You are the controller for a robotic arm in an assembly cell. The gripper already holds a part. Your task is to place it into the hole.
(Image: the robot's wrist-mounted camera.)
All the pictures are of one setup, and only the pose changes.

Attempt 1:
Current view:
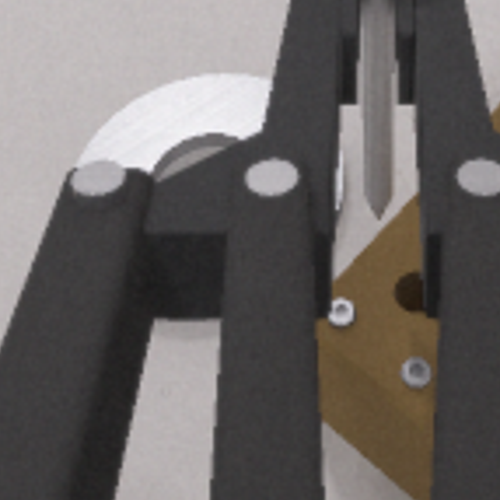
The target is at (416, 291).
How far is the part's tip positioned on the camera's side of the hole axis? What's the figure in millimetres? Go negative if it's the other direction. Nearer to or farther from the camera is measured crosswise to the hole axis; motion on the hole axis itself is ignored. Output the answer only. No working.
-4.9
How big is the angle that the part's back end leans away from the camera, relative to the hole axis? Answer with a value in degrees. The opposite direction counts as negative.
0

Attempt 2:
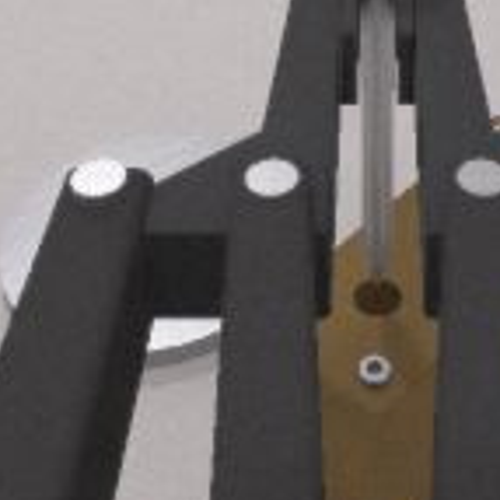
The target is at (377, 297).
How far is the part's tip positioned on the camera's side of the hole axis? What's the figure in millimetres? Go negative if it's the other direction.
0.0
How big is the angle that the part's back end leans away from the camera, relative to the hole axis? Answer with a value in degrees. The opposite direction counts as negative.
0

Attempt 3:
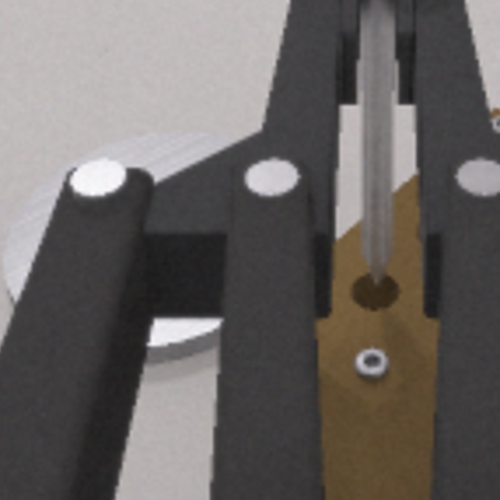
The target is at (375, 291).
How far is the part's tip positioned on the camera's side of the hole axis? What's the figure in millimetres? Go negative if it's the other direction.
1.4
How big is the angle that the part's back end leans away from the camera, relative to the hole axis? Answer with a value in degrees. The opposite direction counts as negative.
0

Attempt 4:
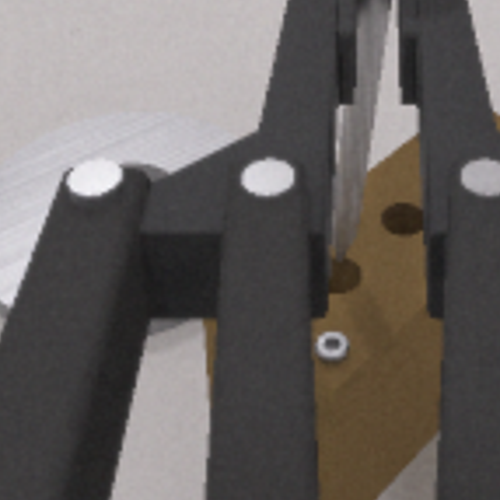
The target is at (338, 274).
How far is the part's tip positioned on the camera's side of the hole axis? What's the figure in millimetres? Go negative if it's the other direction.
-2.2
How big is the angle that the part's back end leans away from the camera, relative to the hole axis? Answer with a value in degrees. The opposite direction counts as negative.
-4

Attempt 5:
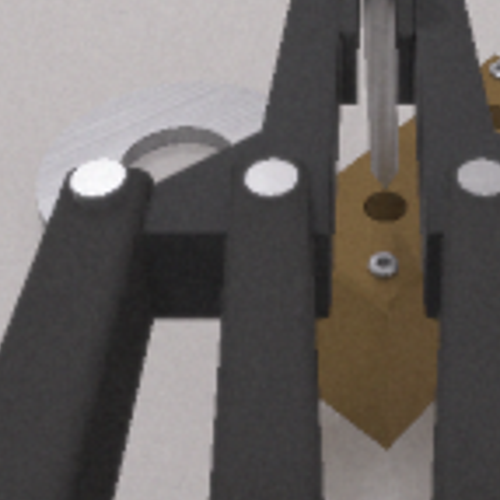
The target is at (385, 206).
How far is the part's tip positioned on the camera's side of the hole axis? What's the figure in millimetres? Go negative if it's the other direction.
1.6
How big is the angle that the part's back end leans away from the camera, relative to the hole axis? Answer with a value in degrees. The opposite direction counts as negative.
-20

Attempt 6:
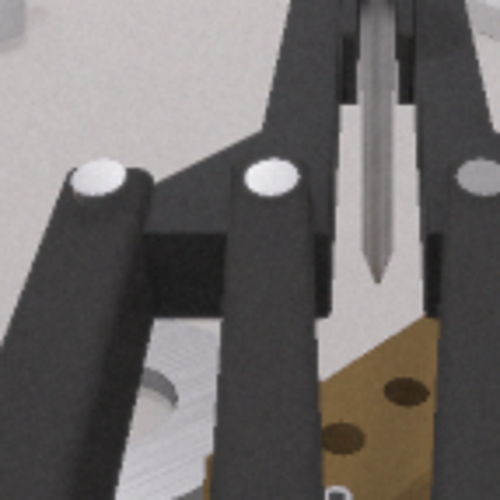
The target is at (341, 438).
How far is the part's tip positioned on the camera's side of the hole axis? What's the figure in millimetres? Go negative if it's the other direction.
-2.7
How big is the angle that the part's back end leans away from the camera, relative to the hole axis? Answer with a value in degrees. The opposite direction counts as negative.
-15

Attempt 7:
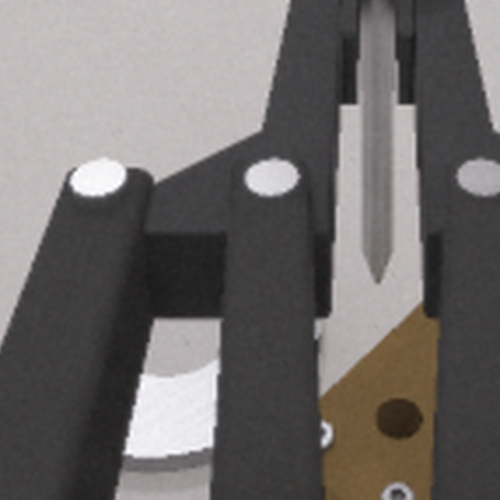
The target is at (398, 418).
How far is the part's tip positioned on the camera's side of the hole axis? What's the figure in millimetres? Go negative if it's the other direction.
-4.3
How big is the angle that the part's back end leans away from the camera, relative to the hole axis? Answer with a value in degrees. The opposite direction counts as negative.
0
